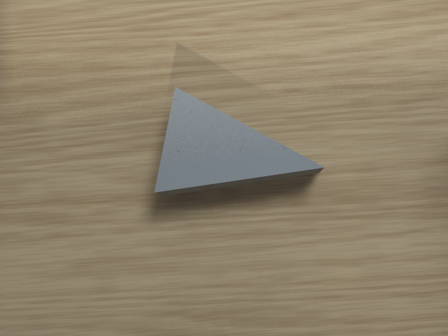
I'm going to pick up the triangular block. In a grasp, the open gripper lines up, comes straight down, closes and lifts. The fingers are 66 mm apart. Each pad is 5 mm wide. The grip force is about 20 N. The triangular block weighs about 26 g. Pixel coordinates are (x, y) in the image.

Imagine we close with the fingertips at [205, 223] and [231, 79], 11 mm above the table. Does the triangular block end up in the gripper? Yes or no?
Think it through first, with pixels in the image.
Way in: clear.
The fingers overlap it by 6 mm from their tips.
Width at the pads: 32 mm
Once gripped, the pads press on it about 20° from head-on.
Weight: about 26 g
Center of mass: [219, 152], 1 mm horizontally from the middle of where it's gripped
The pads can hold that.
Answer: Yes
